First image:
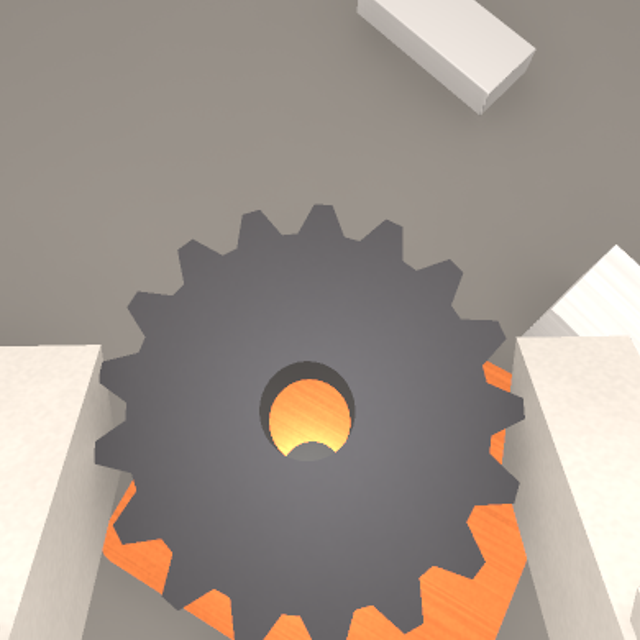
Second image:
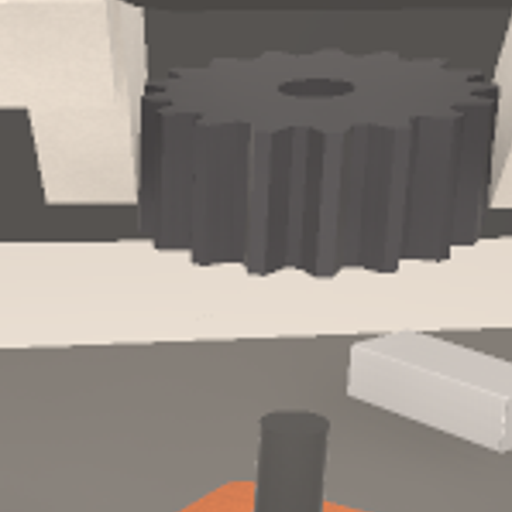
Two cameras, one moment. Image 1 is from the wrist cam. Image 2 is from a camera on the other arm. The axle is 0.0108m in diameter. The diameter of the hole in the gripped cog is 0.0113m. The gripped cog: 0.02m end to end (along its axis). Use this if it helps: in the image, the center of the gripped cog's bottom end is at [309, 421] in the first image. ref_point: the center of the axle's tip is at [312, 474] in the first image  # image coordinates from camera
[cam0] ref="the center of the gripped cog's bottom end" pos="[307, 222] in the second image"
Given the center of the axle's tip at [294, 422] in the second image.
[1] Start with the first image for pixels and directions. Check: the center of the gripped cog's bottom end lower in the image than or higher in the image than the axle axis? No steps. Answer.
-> higher

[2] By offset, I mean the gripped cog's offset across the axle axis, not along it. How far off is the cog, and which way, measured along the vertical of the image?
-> 5 mm toward the top

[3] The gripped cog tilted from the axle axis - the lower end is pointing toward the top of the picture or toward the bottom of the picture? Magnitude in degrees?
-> up, 3°

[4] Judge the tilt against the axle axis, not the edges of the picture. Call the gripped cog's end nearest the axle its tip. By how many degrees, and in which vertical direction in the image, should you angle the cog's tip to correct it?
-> 3° down

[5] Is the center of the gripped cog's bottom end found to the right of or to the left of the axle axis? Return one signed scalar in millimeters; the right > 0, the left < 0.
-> 0
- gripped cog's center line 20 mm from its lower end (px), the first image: [307, 410]
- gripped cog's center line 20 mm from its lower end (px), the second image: [315, 88]
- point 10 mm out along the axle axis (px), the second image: [299, 361]
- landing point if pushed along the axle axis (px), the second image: [292, 410]
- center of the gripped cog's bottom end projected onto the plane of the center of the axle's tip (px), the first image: [309, 441]

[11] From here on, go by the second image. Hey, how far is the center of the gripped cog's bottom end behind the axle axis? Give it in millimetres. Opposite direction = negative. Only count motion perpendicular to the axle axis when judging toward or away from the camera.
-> +5

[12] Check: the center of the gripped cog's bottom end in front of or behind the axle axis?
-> behind
